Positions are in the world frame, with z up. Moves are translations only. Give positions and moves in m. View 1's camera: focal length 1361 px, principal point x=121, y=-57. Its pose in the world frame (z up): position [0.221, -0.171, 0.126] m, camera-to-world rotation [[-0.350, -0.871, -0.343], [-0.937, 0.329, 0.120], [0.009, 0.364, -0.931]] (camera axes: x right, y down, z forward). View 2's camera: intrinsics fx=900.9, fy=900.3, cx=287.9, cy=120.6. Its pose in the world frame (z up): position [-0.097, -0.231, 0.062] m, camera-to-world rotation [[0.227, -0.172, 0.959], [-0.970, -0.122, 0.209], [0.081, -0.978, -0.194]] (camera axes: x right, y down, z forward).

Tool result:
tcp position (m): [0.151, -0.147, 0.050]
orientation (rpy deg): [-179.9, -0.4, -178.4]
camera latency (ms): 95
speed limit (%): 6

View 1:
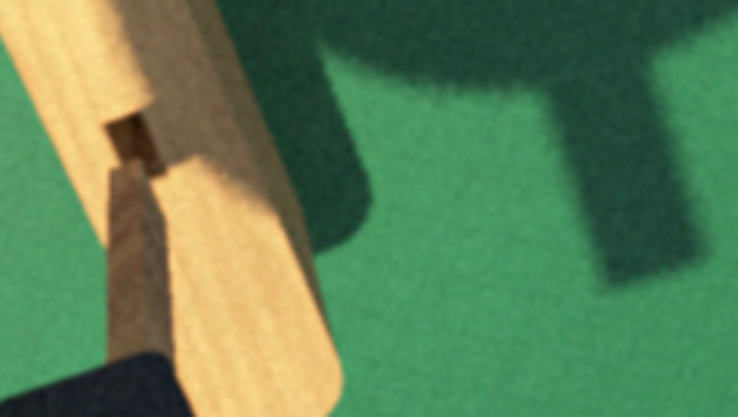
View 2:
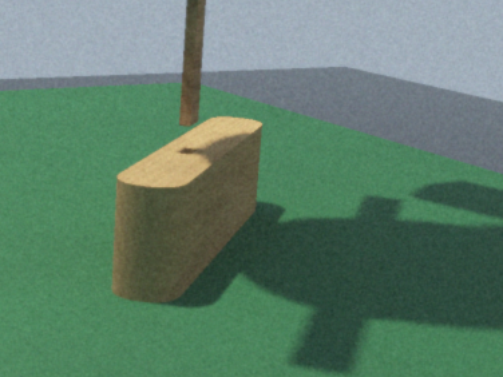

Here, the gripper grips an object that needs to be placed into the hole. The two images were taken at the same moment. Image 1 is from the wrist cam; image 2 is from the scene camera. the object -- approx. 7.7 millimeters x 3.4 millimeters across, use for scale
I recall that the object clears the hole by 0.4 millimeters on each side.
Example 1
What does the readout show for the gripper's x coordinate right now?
0.151
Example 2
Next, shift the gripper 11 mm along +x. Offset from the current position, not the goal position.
[0.011, 0.000, 0.000]
